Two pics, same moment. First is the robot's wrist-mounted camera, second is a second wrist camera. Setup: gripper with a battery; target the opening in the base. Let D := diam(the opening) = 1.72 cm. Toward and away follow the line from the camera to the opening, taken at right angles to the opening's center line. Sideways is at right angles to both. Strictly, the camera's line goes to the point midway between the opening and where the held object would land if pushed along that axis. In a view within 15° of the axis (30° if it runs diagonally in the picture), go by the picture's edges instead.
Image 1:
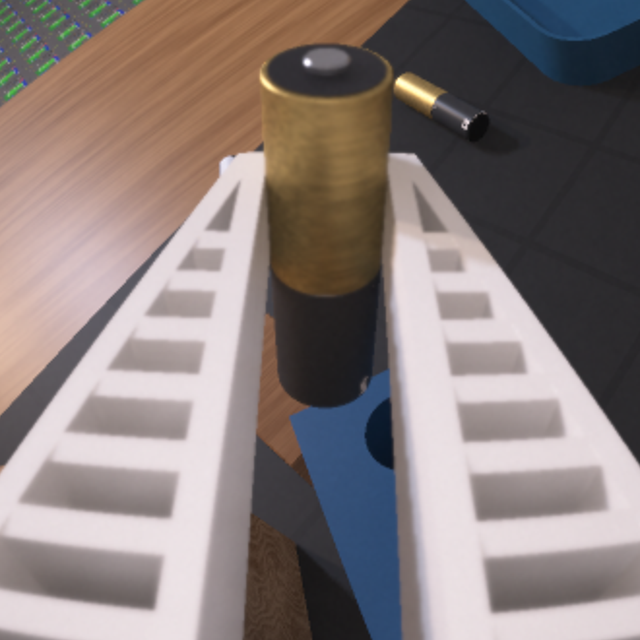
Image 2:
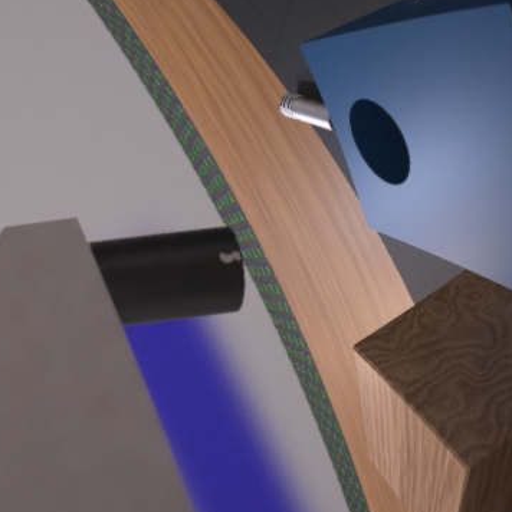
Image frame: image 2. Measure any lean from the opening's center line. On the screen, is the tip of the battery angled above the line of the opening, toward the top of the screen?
No

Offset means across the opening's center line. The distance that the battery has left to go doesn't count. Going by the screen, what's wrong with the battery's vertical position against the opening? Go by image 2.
It's low

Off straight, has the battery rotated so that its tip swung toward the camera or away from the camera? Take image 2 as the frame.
Away from the camera

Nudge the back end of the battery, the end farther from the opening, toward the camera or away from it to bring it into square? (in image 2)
Away from it

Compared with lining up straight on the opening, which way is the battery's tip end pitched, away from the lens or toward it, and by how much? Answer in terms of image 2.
Away from the lens, 4°
